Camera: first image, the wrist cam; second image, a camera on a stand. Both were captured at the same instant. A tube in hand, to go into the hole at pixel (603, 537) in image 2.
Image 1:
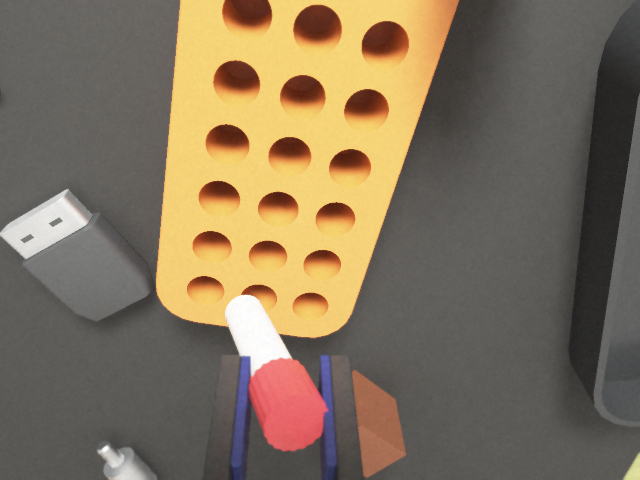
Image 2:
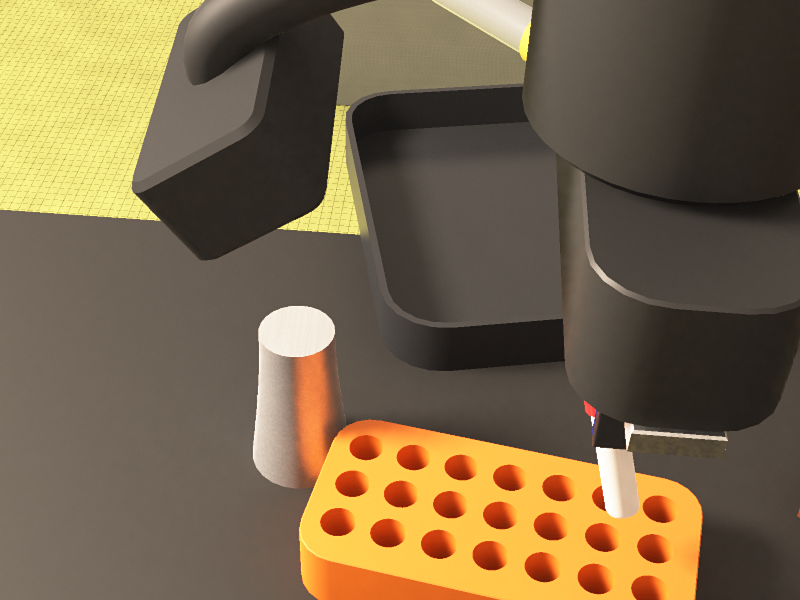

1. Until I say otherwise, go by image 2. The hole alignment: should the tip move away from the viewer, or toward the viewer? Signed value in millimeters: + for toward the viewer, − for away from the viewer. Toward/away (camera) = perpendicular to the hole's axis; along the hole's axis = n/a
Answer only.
-4.4

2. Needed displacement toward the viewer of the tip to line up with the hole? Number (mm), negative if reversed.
-4.4

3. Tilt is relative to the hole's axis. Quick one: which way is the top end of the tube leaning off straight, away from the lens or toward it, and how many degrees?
Away from the lens, 13°

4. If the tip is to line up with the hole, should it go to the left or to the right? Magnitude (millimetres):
left, 3.7 mm

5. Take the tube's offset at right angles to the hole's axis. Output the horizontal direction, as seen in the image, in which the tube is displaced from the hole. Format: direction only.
right

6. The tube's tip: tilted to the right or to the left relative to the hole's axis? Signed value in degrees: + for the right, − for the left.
17

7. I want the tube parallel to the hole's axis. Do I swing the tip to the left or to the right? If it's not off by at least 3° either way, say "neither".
left
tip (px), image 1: (243, 310)
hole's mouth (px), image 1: (268, 256)
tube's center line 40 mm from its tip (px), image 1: (292, 413)
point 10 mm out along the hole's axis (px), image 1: (266, 280)
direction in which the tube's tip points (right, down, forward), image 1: [-0.33, -0.32, 0.89]
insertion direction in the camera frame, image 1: [-0.04, -0.56, 0.83]
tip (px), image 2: (623, 509)
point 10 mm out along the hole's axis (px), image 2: (607, 513)
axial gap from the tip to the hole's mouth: 18.2 mm
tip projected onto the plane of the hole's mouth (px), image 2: (613, 552)
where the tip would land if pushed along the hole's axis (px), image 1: (248, 264)

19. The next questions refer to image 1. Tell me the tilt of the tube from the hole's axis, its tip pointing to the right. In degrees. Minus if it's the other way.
-15
